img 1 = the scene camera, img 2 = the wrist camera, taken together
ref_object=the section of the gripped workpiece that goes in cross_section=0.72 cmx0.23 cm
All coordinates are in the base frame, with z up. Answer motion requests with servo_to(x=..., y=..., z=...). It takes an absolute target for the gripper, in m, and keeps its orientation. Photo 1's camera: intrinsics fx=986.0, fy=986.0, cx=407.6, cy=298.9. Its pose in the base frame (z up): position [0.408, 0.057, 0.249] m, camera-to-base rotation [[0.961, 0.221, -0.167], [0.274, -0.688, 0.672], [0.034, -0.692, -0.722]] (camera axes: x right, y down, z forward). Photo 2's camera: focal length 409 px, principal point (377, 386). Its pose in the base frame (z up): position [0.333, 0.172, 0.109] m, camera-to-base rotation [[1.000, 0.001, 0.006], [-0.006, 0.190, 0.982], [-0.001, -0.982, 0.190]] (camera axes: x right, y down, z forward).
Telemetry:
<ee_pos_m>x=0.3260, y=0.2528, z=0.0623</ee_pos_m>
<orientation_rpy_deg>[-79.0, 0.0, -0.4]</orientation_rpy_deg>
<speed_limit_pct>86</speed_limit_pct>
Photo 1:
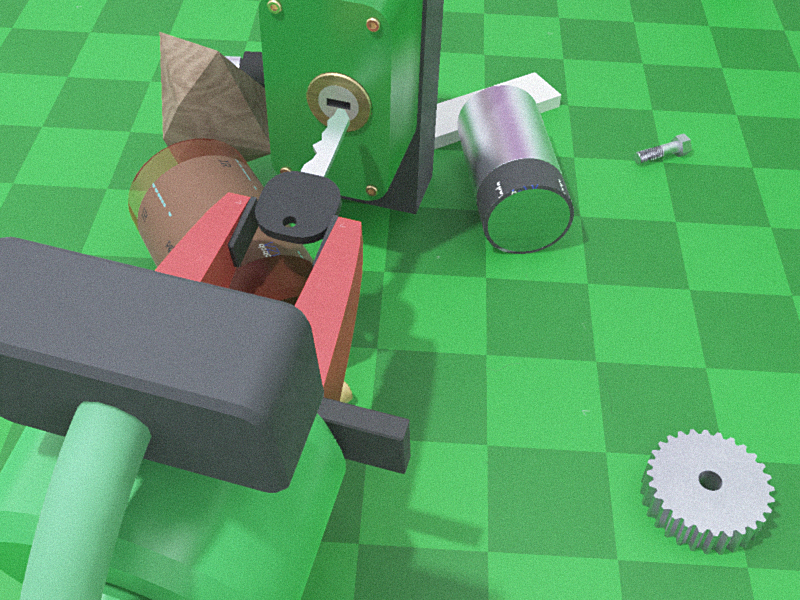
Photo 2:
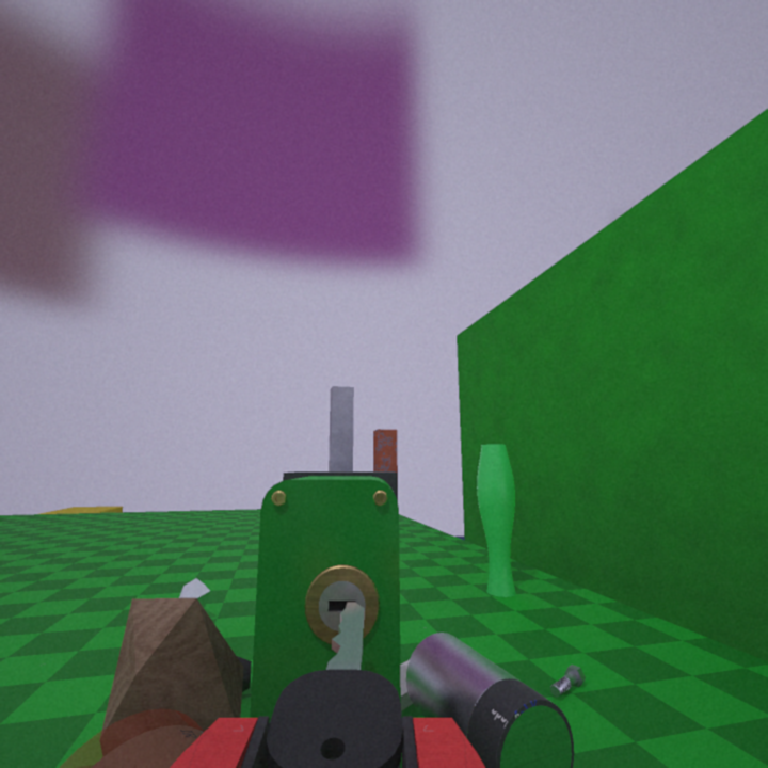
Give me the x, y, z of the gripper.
x=0.3260, y=0.2528, z=0.0623

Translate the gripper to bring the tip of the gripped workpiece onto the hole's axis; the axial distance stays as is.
servo_to(x=0.3231, y=0.2528, z=0.0606)
